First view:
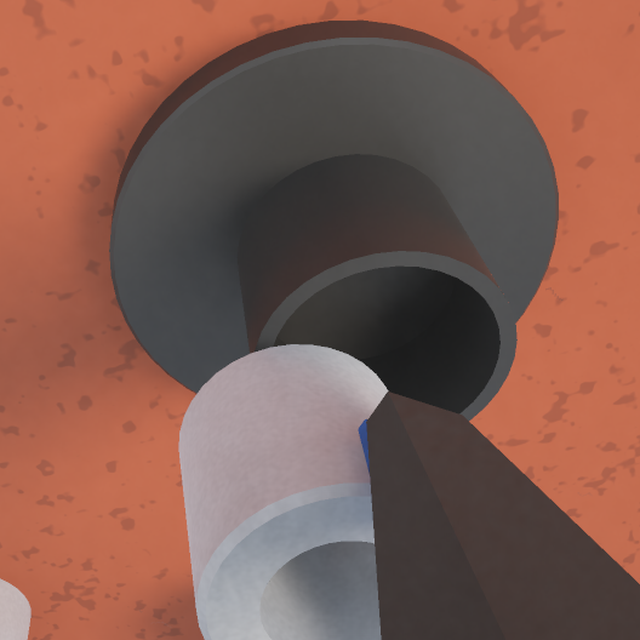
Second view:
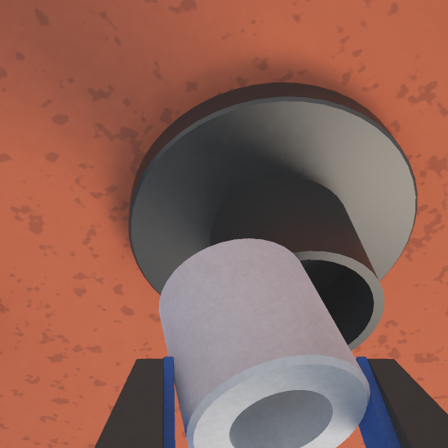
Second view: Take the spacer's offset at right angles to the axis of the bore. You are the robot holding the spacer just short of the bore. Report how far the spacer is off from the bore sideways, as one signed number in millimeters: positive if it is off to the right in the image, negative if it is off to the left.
-12.1 mm
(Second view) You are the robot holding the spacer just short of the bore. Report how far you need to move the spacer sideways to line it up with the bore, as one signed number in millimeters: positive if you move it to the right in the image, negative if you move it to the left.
+12.1 mm
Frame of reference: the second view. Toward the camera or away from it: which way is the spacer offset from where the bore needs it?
Toward
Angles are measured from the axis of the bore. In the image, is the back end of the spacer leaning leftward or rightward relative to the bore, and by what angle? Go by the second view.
Rightward, 9°
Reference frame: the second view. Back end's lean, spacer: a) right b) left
a
